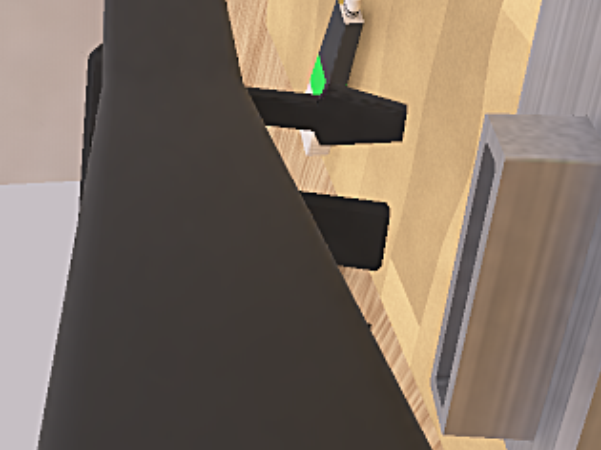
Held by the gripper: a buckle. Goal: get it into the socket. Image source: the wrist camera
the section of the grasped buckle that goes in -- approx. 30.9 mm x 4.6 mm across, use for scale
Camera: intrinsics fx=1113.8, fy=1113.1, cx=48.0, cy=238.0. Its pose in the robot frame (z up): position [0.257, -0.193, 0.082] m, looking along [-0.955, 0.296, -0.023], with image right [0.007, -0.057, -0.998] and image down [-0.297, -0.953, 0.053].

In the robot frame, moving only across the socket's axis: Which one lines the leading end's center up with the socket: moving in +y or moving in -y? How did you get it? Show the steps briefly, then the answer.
Move down in the image ≈ 4.4 mm, along [-0.29, -0.95, 0.10]
Move away from the camera ≈ 1.6 mm, along [-0.95, 0.28, -0.15]
y: 4.4 × -0.95 + 1.6 × 0.28 = -3.7 mm
So: -y
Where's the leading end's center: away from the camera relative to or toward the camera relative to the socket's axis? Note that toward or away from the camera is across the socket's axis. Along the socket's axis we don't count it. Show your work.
Leading end at (386, 237), socket at (463, 282)
Gap along the axis ≈ 8.3 mm
Pushed straight in, it lands at (468, 240)
Its miss has a component of 3.7 px toward the camera
Scale that way ≈ 2.36 px/mm
Offset = 3.7 / 2.36 = 1.6 mm
So: Toward
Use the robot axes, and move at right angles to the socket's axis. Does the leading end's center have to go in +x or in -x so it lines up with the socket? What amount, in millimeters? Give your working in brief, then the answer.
Move down in the image ≈ 4.4 mm, along [-0.29, -0.95, 0.10]
Move away from the camera ≈ 1.6 mm, along [-0.95, 0.28, -0.15]
x: 4.4 × -0.29 + 1.6 × -0.95 = -2.8 mm
So: -x, 2.8 mm
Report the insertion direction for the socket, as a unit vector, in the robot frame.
[0.11, -0.14, -0.98]
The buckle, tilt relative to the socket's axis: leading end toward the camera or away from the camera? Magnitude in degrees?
Toward, 8°
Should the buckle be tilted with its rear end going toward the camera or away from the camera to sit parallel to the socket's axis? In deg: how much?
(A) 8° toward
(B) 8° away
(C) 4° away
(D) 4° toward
A
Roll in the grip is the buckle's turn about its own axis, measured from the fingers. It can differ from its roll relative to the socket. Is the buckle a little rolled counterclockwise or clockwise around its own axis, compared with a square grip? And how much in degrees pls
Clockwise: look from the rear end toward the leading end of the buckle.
Counterclockwise, 19°
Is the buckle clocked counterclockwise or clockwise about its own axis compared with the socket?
Counterclockwise
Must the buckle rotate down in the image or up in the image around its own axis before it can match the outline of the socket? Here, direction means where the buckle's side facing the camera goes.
Down
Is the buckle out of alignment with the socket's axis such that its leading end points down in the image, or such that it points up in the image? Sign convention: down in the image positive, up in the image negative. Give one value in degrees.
6
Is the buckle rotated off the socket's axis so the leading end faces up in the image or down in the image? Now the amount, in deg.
Down, 6°
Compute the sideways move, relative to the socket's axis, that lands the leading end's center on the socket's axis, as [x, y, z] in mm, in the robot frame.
[-2.8, -3.7, 0.2]
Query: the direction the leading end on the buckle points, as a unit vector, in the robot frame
[0.22, -0.27, -0.94]
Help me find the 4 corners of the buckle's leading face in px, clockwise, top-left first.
(407, 103), (407, 113), (365, 365), (367, 347)
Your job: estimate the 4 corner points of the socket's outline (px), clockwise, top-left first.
(485, 139), (496, 165), (442, 410), (435, 380)
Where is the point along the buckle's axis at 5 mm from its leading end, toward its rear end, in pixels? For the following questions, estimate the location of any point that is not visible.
(337, 230)
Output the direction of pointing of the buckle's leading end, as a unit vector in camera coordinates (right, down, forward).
[0.95, 0.15, -0.27]
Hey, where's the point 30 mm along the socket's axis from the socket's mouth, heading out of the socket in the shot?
(177, 268)
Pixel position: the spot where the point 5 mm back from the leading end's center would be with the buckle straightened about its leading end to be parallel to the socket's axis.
(337, 235)
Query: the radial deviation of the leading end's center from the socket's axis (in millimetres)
4.7 mm
